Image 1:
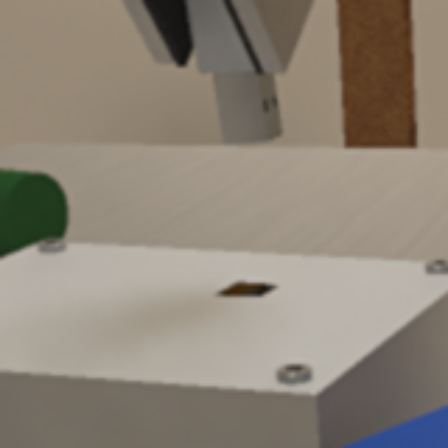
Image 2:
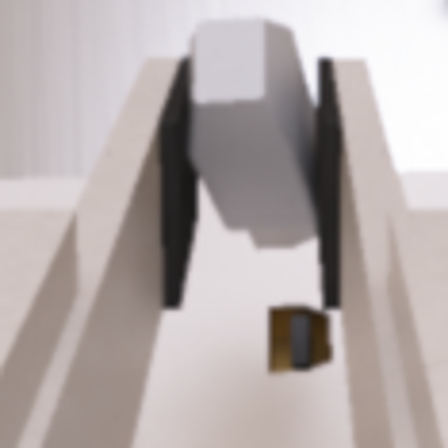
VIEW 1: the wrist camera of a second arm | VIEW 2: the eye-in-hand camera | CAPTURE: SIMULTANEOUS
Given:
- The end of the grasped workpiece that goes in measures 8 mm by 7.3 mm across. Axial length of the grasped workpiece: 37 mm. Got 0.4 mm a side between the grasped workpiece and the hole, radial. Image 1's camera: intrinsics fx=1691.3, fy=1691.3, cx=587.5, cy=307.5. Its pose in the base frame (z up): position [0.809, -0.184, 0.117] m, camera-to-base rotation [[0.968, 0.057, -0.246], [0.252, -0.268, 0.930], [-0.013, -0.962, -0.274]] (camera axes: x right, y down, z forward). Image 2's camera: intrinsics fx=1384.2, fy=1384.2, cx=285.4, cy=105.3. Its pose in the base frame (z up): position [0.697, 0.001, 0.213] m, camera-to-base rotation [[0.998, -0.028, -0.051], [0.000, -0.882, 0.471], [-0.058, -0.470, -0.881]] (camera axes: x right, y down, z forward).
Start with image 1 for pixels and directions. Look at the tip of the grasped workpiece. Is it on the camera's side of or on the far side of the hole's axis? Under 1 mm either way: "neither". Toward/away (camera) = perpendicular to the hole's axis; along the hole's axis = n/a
Far side
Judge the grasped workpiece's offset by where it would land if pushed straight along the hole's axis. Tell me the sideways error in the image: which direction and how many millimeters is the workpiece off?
Right, 2.8 mm
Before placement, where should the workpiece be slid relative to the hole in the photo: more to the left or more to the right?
It should be slid more to the left.
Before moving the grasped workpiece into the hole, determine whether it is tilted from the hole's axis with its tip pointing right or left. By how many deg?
Right, 5°
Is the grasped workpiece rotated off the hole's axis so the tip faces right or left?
Right
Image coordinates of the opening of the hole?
(247, 289)
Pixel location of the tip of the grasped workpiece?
(255, 140)
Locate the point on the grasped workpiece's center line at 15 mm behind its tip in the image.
(240, 47)
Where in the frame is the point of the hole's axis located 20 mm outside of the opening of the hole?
(239, 168)
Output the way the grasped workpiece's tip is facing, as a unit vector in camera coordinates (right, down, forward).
[0.10, 0.96, 0.27]
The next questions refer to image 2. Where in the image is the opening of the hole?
(299, 338)
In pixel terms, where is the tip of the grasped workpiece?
(288, 215)
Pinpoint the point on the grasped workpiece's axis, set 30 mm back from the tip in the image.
(242, 93)
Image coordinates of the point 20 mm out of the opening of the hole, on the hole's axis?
(291, 281)
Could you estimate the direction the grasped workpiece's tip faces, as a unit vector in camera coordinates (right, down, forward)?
[0.14, 0.45, 0.88]
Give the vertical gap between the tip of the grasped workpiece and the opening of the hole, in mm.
23.3 mm
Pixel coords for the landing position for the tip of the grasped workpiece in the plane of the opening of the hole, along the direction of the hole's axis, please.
(298, 288)
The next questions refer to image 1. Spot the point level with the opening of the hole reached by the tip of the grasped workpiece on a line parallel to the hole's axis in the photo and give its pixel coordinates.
(264, 279)
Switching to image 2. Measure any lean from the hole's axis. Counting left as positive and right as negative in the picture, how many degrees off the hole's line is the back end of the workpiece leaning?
5°
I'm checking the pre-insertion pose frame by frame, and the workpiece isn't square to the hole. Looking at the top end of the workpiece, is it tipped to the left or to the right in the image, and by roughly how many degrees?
To the left, about 5°
